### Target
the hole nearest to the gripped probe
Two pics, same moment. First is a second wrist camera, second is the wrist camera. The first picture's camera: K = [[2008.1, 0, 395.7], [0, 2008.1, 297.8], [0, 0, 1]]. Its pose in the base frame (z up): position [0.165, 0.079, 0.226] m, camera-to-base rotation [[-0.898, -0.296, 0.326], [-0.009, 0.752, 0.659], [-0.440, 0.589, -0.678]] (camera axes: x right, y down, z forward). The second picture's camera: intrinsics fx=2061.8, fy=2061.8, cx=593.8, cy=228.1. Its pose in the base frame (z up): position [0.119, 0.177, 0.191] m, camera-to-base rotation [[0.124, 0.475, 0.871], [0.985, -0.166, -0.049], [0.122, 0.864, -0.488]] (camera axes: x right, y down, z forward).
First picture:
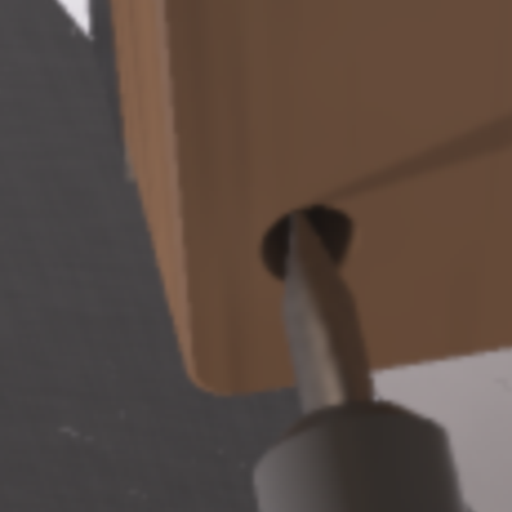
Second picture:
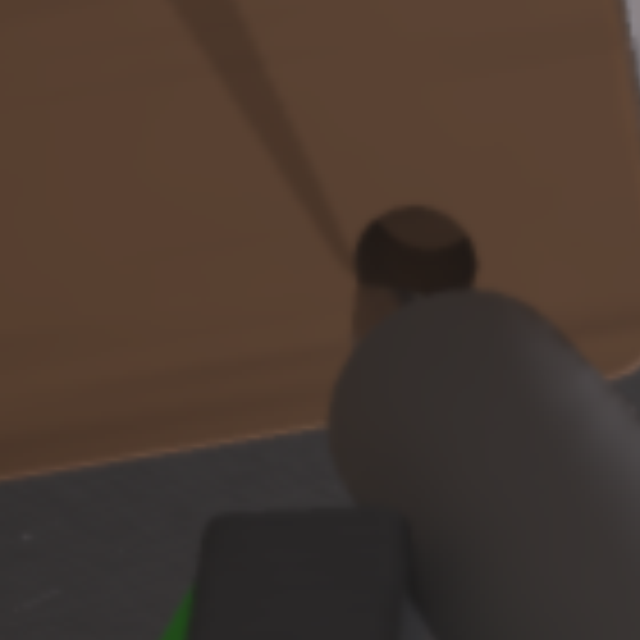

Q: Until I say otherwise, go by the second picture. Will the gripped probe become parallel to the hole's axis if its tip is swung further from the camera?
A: No
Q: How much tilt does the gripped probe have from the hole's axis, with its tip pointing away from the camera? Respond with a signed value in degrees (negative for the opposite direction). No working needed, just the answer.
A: 7
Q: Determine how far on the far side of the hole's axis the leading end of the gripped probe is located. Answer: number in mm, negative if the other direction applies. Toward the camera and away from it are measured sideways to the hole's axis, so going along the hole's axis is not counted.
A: 1.9
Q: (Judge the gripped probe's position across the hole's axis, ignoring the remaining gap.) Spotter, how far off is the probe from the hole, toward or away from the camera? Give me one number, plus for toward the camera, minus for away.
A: -1.9 mm
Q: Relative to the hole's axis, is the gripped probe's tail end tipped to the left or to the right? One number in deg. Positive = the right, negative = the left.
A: 18
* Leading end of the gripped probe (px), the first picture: (298, 213)
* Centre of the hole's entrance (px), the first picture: (309, 245)
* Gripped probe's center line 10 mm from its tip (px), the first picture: (328, 351)
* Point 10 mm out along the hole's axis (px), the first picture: (345, 347)
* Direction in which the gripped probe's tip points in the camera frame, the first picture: [-0.21, -0.86, 0.47]
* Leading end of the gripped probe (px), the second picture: (361, 288)
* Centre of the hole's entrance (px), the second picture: (415, 264)
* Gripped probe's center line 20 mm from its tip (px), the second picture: (473, 435)
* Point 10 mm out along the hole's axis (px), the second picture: (400, 339)
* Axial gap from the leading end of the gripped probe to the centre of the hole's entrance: 0.3 mm
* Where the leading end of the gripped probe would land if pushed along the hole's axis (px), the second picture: (362, 286)
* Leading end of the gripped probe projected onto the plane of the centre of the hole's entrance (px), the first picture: (297, 210)
